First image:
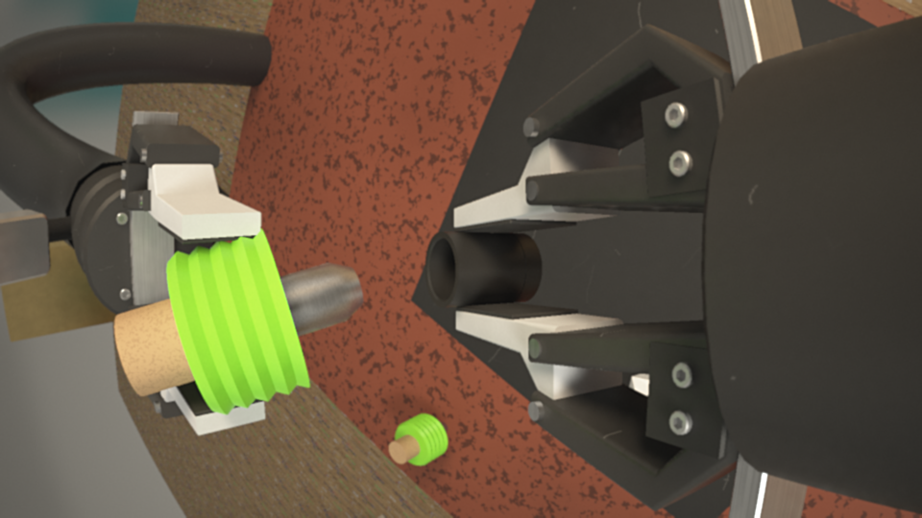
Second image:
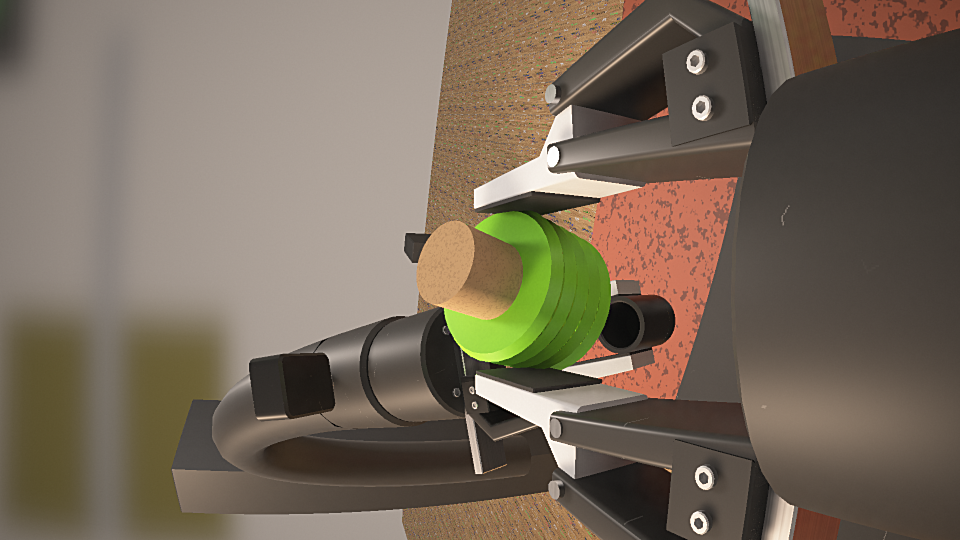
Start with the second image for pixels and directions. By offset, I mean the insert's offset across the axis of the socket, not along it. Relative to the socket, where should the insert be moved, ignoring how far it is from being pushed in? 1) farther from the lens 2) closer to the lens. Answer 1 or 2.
1
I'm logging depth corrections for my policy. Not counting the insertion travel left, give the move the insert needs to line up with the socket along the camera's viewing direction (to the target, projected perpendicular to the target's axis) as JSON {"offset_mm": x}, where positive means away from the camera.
{"offset_mm": 2.8}
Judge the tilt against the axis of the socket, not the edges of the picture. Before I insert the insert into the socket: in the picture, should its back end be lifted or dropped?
Dropped
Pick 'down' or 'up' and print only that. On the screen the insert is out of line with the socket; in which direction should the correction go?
down
